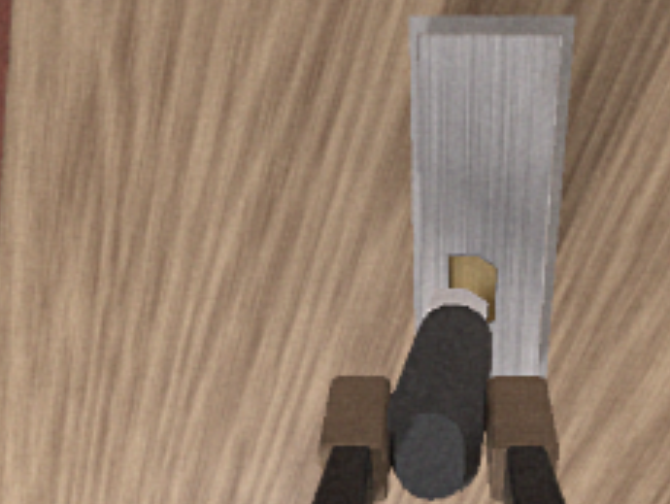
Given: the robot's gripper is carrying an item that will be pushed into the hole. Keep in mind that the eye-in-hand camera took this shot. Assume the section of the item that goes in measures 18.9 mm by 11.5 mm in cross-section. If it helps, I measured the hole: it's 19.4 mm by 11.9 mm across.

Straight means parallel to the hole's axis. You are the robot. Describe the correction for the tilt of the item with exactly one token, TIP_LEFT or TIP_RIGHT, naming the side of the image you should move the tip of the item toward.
TIP_LEFT
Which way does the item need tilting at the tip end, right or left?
Left
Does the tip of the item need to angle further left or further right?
Further left
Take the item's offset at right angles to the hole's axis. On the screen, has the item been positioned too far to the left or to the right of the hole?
It has been positioned too far to the left.
